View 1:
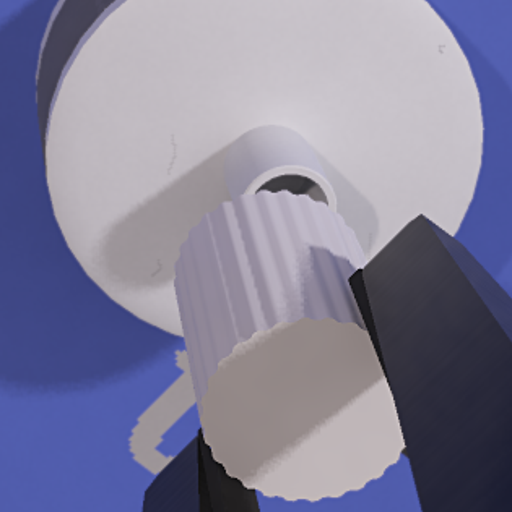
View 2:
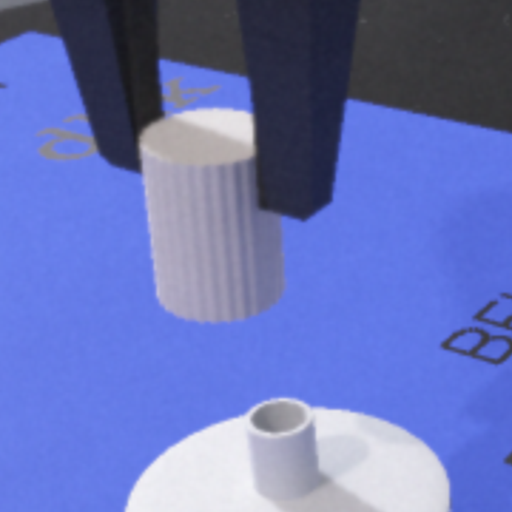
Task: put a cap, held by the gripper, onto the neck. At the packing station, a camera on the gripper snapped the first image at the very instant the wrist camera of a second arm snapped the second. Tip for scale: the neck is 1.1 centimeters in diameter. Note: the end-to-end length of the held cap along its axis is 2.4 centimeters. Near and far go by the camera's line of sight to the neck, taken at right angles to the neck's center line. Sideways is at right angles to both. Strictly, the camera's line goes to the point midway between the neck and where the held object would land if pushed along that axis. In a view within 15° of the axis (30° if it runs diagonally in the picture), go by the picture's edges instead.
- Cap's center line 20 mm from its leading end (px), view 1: (302, 388)
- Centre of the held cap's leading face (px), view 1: (268, 274)
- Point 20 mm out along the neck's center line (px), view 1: (325, 291)
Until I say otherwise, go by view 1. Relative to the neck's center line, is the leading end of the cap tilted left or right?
Right
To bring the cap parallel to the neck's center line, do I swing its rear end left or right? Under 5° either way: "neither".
neither
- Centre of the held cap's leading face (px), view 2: (221, 289)
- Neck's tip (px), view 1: (288, 210)
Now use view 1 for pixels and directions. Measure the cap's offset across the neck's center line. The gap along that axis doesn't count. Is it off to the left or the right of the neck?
left
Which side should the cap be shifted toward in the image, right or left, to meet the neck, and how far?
Right, 4.5 mm
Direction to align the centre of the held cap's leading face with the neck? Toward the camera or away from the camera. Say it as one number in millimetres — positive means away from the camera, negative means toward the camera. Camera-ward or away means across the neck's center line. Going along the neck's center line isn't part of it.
8.5
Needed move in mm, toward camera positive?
-8.5 mm
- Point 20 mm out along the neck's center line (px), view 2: (266, 306)
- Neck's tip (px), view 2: (279, 417)
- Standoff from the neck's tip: 27.7 mm
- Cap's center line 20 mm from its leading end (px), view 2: (210, 161)
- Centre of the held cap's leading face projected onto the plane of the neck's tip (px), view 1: (224, 162)
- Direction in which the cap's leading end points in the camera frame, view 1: [0.04, -0.38, 0.92]
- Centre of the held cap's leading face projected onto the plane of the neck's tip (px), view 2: (242, 448)
